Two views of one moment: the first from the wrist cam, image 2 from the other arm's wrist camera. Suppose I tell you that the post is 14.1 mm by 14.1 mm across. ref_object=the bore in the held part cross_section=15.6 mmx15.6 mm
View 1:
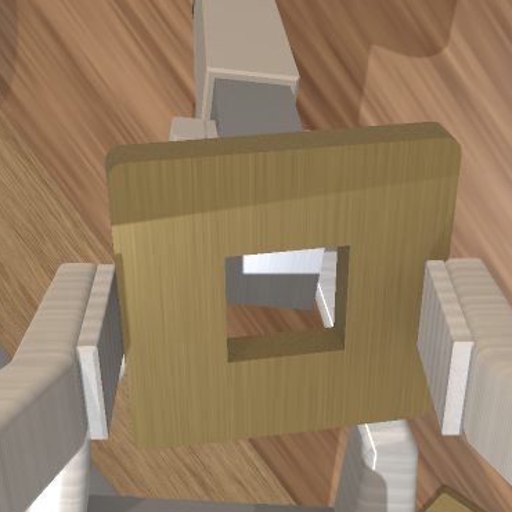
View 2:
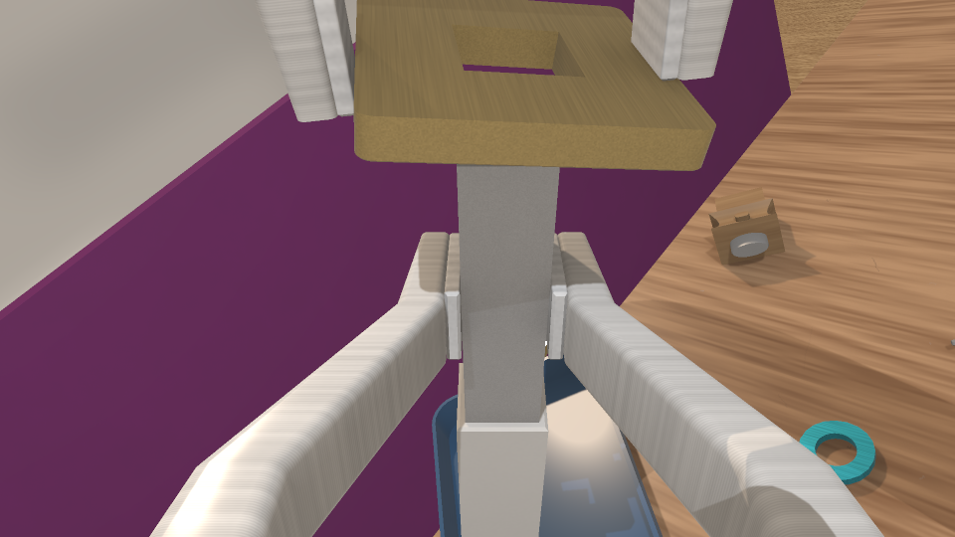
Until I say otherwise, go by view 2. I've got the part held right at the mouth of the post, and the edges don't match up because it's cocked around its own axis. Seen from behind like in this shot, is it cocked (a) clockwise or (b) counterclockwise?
b

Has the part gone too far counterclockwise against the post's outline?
Yes

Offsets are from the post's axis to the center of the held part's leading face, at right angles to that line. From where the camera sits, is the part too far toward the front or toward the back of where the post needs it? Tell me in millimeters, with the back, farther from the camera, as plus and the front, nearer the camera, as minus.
+1.2 mm

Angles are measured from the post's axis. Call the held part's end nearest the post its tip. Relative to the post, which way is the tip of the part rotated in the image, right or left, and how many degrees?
Left, 7 degrees

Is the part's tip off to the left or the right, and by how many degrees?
The left, 7°
